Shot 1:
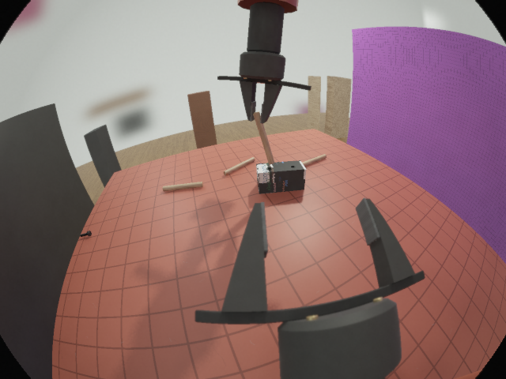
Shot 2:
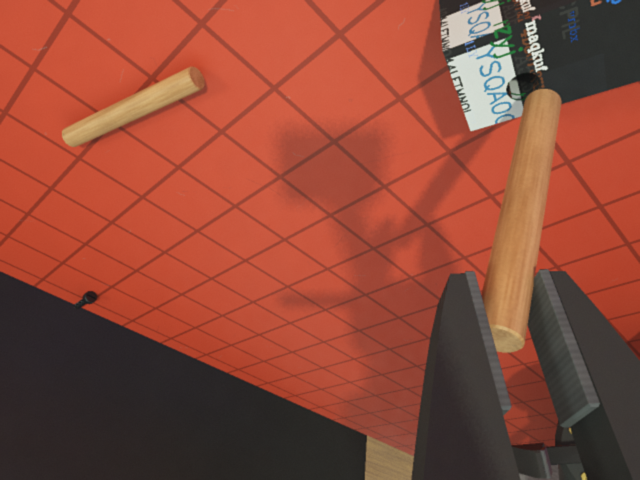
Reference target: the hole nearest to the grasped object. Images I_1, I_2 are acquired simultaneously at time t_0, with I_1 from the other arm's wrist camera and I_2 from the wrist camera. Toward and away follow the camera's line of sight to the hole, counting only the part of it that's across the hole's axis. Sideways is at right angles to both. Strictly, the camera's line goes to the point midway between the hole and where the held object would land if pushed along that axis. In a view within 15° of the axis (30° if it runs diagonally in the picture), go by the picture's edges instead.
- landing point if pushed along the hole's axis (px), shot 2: [537, 82]
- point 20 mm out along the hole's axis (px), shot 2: [533, 129]
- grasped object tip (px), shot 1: [271, 162]
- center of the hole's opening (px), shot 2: [523, 87]
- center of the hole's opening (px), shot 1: [269, 168]
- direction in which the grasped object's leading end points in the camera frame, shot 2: [0.37, -0.74, 0.56]
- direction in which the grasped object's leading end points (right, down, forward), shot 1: [0.30, 0.84, 0.45]
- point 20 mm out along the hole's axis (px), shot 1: [268, 157]
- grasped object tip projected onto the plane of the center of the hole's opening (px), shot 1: [271, 168]
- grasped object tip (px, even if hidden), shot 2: [542, 102]
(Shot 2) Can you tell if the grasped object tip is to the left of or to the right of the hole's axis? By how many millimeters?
4 mm right
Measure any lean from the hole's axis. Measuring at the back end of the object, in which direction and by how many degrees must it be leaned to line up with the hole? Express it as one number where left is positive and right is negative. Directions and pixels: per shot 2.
-13°
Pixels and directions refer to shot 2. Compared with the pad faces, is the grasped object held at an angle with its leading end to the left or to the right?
right
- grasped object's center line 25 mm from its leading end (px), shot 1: [267, 148]
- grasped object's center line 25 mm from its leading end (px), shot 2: [532, 158]
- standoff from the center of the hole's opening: 10 mm
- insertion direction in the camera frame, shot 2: [0.11, -0.79, 0.60]
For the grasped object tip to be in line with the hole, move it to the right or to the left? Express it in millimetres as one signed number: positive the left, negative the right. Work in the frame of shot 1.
4
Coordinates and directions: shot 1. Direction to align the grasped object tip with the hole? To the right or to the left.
left
